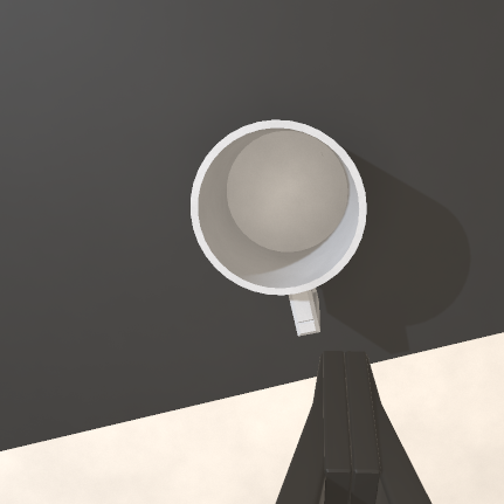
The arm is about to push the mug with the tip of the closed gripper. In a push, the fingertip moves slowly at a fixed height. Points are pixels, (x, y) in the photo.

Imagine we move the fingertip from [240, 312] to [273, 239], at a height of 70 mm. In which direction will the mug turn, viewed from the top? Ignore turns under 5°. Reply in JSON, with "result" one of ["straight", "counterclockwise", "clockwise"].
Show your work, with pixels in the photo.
In the photo, it goes mostly up.
The center of mass is at [286, 208]. Projected to the push's height, it's at [282, 219].
The push's line passes through the center of mass.
Pushing up, through the center of mass, slides it with almost no turn.
Answer: {"result": "straight"}
